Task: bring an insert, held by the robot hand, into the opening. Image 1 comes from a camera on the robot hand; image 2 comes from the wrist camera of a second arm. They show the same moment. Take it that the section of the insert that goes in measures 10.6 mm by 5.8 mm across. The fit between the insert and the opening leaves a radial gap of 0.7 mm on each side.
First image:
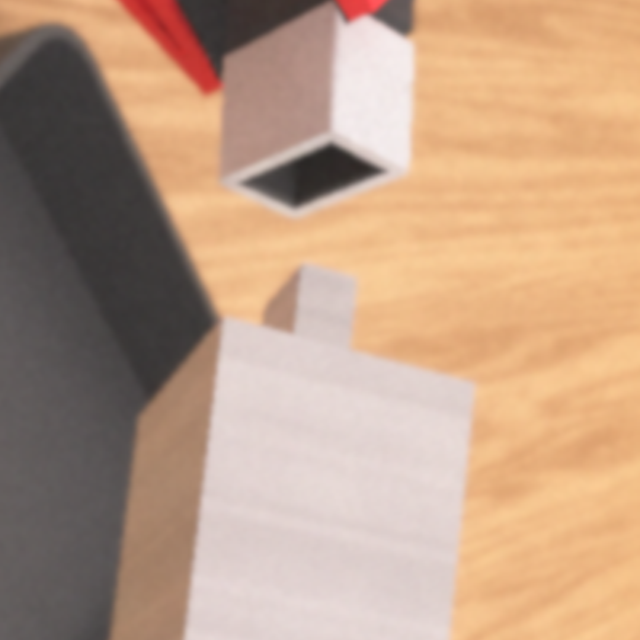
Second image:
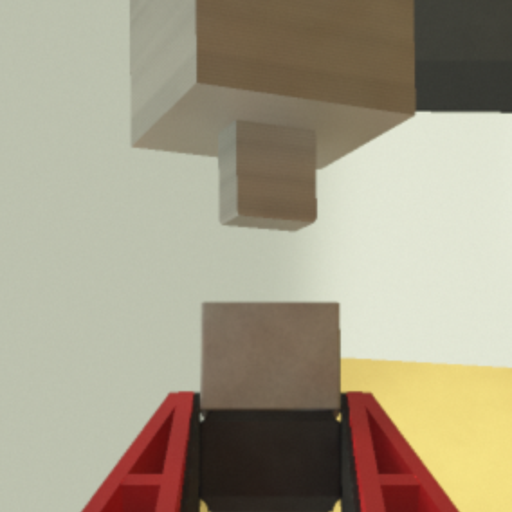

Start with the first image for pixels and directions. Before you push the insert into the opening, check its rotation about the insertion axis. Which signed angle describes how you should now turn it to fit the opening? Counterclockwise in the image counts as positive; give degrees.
-24°
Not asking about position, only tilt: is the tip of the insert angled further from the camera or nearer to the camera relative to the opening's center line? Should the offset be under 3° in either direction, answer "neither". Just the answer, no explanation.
further
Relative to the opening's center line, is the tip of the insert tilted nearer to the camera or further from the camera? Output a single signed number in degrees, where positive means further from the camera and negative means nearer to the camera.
+5
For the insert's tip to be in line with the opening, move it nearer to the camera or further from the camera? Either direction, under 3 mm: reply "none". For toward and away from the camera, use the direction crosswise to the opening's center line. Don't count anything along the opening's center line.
none
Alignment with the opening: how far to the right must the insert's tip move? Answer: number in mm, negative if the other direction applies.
0
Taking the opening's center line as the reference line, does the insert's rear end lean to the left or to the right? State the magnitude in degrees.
4° left
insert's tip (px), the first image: (309, 290)
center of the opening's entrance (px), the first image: (312, 177)
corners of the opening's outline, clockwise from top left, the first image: (243, 183), (331, 144), (382, 171), (294, 206)
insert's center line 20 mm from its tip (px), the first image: (287, 485)
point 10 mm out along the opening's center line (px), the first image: (307, 277)
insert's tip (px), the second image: (267, 223)
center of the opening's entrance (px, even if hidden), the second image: (270, 314)
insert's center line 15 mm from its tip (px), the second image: (266, 103)
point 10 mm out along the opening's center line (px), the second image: (270, 234)
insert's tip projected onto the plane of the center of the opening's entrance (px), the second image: (267, 314)
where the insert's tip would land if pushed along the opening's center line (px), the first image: (314, 176)
